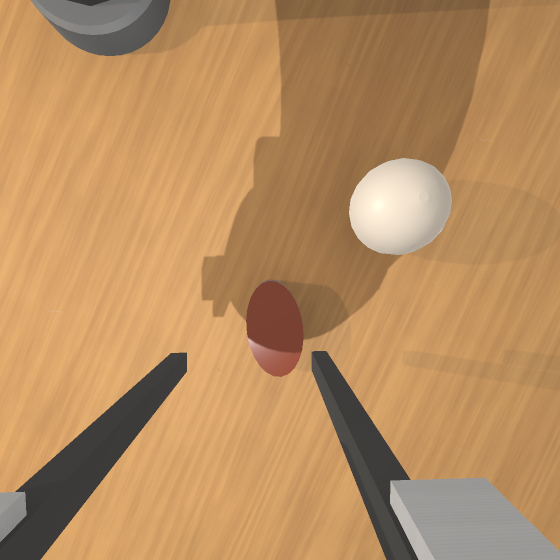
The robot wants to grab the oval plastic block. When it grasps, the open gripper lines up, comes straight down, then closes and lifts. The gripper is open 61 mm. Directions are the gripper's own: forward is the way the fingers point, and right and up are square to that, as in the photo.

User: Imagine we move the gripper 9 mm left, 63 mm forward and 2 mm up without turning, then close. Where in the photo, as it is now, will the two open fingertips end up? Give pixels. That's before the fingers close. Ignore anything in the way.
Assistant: (201, 327) and (285, 326)

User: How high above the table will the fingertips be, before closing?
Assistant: 10 mm

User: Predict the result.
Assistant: A finger hits the oval plastic block on the way in.

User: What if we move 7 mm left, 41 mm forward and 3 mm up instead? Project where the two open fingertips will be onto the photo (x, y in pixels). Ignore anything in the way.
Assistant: (196, 333) and (290, 332)

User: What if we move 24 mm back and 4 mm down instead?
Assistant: (167, 394) and (320, 391)
